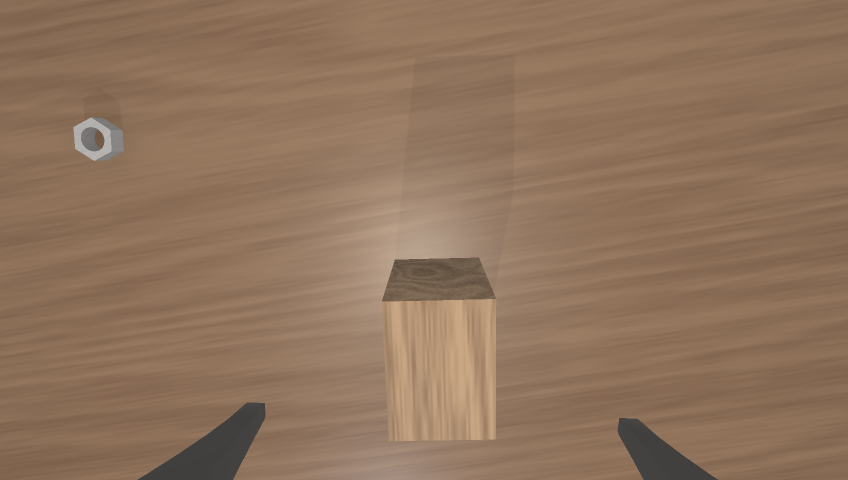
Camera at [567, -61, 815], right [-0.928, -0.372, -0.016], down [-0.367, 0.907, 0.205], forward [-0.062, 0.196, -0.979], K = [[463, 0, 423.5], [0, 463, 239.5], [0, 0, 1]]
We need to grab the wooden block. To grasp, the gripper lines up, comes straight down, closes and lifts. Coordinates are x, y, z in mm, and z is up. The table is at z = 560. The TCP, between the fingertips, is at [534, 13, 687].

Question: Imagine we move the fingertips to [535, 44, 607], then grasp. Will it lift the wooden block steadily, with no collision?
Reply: Yes
